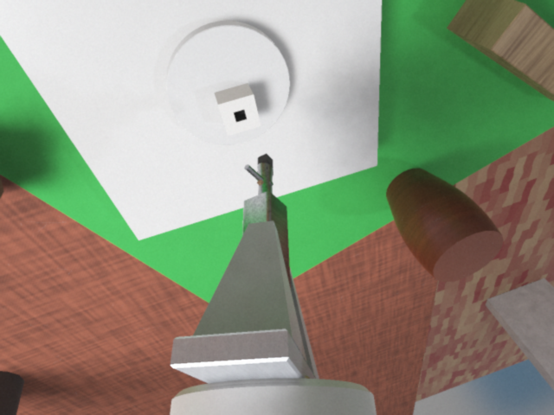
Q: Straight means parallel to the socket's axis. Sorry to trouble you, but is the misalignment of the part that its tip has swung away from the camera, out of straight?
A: No

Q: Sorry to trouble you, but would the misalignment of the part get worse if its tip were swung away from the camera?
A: No

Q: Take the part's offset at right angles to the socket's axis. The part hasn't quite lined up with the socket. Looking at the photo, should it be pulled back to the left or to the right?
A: It should be pulled back to the left.

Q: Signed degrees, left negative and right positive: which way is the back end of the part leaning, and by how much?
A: -17°

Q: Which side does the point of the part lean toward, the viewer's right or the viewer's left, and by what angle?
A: The viewer's right, 17°

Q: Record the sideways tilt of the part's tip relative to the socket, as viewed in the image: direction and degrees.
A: Right, 17°

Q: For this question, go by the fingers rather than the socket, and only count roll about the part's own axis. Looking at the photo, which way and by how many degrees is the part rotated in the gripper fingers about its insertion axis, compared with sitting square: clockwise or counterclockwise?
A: counterclockwise, 22°

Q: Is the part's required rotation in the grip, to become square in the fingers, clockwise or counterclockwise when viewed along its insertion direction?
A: Clockwise

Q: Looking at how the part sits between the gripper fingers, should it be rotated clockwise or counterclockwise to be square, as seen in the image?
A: Clockwise

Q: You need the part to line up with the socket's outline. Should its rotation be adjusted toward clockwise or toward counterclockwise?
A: It should be adjusted toward clockwise.

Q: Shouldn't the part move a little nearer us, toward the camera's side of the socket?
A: Yes
